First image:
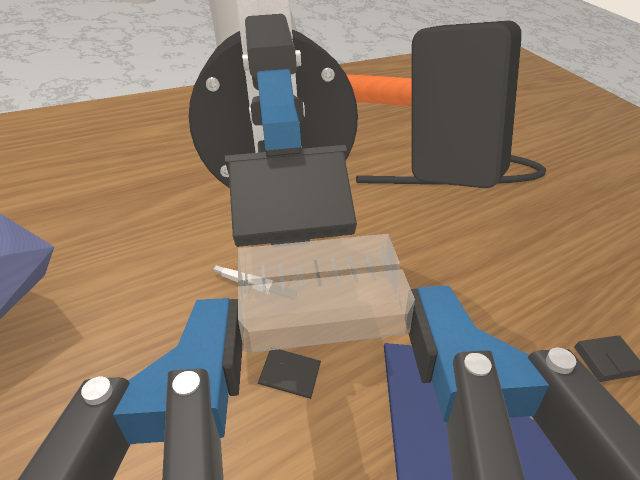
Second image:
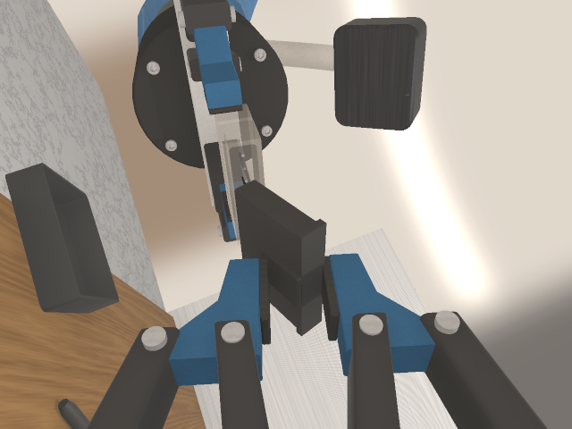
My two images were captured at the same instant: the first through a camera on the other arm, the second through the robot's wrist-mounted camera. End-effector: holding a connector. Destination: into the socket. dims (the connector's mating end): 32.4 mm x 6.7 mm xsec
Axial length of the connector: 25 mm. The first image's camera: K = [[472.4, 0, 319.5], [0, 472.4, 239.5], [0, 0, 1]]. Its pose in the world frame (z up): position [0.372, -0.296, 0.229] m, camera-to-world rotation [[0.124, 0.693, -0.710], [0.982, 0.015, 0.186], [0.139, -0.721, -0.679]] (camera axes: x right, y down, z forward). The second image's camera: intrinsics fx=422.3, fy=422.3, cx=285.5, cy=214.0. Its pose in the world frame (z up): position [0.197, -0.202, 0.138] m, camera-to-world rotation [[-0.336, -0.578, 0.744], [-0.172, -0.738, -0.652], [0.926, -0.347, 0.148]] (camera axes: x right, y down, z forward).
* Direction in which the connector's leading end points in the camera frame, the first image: [0.13, 0.90, -0.41]
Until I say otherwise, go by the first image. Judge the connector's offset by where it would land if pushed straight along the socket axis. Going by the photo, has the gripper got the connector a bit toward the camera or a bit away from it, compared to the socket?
A bit away from the camera, 1.8 mm.
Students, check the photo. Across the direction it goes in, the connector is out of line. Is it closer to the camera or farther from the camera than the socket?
Farther
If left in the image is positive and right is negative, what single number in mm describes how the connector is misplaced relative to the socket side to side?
+3.7 mm
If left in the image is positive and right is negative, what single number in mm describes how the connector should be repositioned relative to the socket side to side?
-3.7 mm
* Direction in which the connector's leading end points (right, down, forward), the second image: [-0.65, -0.46, 0.60]
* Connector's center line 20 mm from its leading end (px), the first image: x=288, y=172
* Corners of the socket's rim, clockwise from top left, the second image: x=228, y=147, x=256, y=143, x=264, y=236, x=241, y=240
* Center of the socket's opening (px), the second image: x=248, y=196
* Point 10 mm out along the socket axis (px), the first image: x=309, y=232
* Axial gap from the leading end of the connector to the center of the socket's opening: 11.7 mm
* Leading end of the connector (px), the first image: x=295, y=235
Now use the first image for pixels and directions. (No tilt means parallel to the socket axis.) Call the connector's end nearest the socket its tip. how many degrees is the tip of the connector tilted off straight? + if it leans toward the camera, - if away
-27°
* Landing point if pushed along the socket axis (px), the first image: x=300, y=265
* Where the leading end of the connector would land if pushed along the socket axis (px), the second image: x=242, y=207
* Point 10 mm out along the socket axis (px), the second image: x=254, y=217
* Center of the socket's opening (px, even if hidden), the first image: x=314, y=257
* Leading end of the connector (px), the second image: x=249, y=232
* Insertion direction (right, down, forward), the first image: [0.14, 0.62, -0.77]
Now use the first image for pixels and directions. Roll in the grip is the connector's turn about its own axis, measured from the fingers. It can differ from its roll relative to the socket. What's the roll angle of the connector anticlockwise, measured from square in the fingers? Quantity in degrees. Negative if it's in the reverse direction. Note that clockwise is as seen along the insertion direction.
0
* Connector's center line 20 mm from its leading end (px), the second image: x=298, y=273
